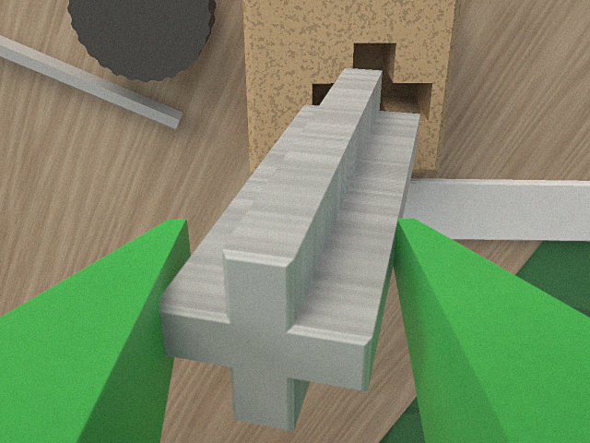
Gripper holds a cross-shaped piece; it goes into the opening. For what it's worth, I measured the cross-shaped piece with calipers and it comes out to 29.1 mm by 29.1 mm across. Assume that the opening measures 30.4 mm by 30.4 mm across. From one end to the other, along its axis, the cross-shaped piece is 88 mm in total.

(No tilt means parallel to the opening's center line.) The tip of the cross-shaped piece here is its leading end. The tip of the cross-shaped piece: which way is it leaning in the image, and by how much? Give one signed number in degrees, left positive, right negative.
-13°
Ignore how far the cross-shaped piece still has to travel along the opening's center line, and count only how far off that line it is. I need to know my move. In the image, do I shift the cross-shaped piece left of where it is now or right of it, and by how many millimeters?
Right of it, 4 mm
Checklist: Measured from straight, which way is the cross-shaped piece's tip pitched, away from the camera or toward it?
The tip is pitched 6° away from the camera.
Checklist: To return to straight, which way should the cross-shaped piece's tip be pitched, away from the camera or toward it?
The tip should be pitched 6° toward the camera.
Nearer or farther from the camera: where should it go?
nearer
